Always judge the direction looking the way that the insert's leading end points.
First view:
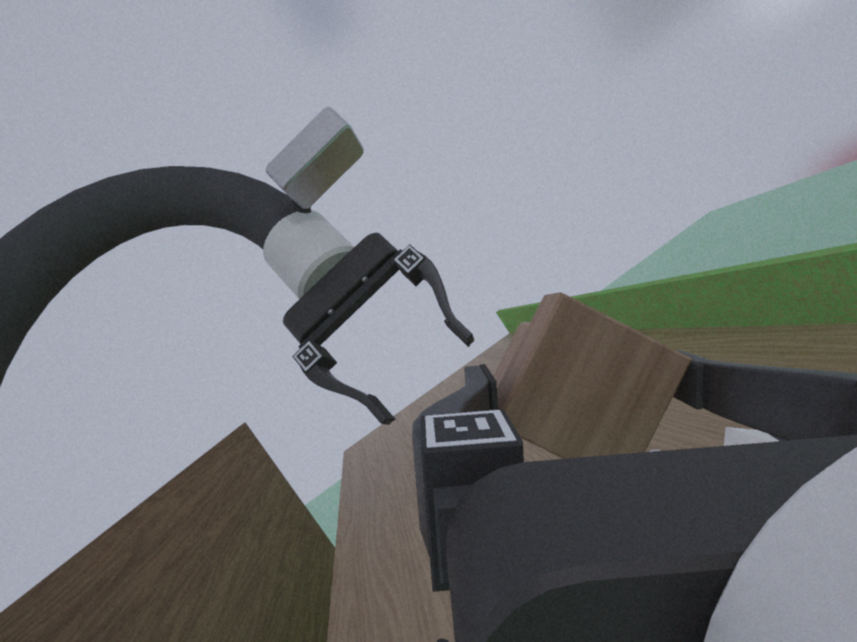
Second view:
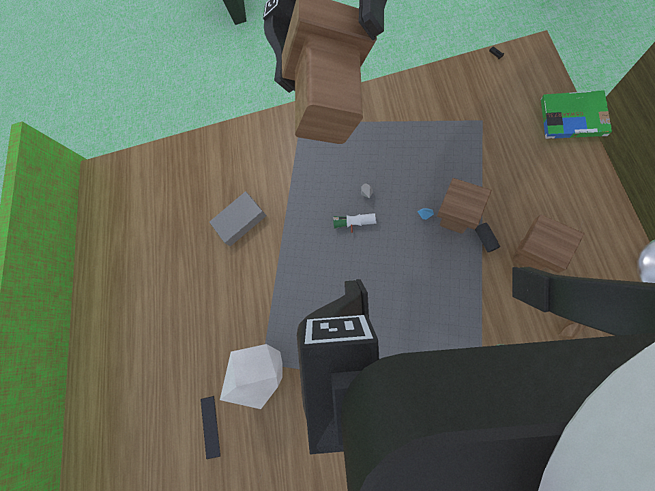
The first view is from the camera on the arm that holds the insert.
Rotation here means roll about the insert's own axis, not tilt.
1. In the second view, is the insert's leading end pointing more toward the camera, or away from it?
Toward

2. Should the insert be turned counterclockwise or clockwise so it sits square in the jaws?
Counterclockwise
